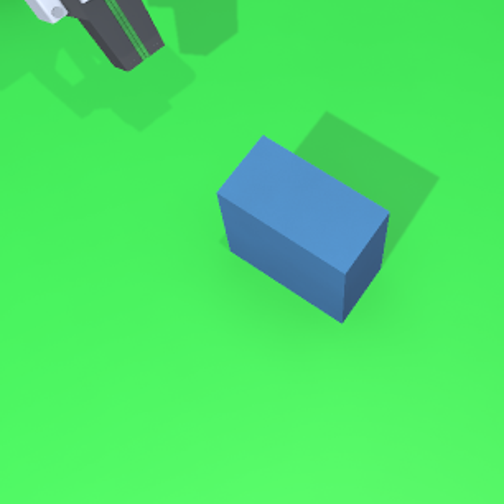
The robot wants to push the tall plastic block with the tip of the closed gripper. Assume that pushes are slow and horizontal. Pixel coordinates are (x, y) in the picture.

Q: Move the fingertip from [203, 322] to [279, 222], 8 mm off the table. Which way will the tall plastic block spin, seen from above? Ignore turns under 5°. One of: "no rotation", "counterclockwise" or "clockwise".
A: clockwise
